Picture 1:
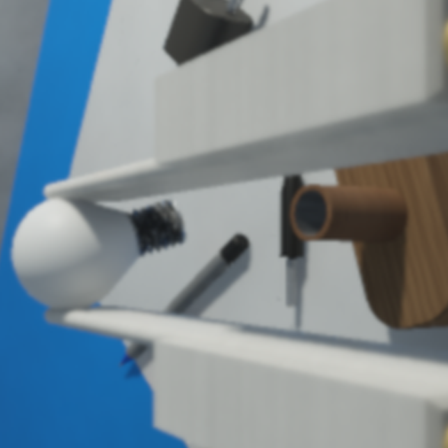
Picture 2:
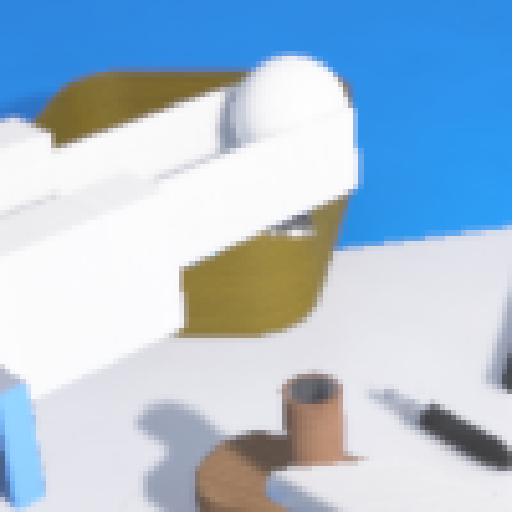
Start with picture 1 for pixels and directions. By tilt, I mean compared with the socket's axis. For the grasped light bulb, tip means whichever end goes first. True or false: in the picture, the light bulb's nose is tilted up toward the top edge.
True
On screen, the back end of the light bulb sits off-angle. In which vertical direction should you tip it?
Up
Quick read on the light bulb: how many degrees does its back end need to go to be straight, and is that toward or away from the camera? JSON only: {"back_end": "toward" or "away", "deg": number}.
{"back_end": "toward", "deg": 18}
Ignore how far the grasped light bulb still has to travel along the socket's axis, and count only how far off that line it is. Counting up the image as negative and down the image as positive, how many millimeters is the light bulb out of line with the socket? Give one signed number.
+3.1 mm
